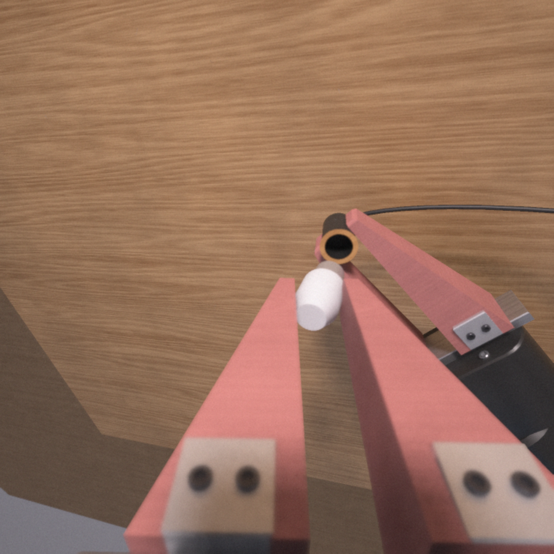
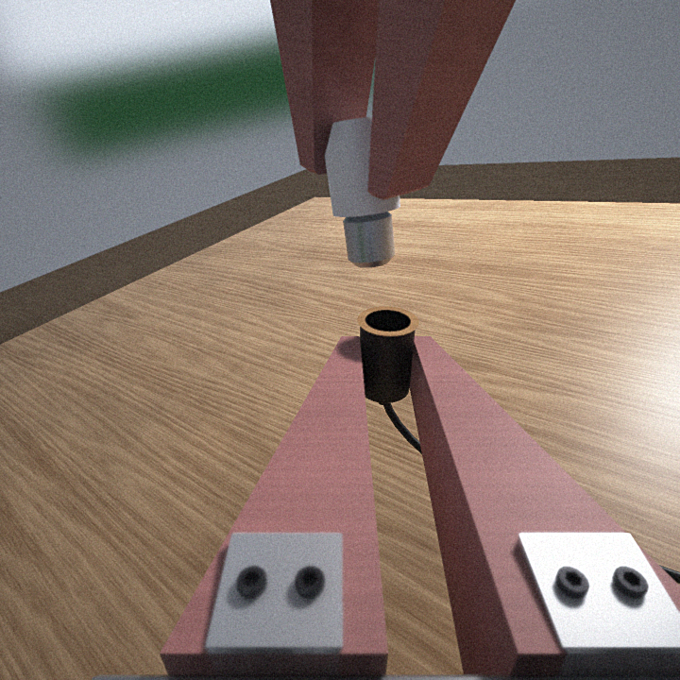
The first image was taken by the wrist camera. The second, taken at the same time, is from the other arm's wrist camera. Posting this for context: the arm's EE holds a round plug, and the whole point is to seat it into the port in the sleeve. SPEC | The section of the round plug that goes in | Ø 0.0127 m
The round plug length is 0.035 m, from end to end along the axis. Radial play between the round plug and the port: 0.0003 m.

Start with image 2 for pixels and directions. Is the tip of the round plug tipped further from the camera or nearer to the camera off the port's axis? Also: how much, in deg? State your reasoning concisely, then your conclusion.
If it were straight, the round plug would be seen about 68° from end-on
It's seen about 76° from end-on
Its tail end leans 76 - 68 = 8° further from the camera, so its tip points nearer to the camera
Answer: Nearer, 8°
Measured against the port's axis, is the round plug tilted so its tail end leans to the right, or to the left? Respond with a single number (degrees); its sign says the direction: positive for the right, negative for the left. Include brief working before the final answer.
Tip at (372, 263)
30 mm back along its center line: (359, 143)
If it were straight, that would be at (376, 143)
The difference has a component of 18.4 px to the left
At about 4.16 px/mm, that's 18.4 / 4.16 = 4.4 mm
Its tail end leans asin(4.4 / 30) = 8° that way, so its tip points to the right
Answer: -8
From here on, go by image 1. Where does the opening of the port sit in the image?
(338, 246)
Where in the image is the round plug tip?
(330, 272)
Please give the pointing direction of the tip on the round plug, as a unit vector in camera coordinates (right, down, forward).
[0.32, -0.47, 0.82]
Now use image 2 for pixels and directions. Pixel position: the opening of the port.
(387, 320)
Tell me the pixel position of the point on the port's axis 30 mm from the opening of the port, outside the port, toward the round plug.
(394, 218)
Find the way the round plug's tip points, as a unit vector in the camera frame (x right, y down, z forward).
[0.13, 0.91, 0.39]
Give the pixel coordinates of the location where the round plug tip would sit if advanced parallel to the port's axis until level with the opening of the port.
(369, 321)
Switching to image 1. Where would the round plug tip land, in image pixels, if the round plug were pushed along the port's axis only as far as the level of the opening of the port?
(330, 254)
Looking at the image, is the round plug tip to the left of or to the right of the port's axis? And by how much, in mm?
Left, 3.8 mm
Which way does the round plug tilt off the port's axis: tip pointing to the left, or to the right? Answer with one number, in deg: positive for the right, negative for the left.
11
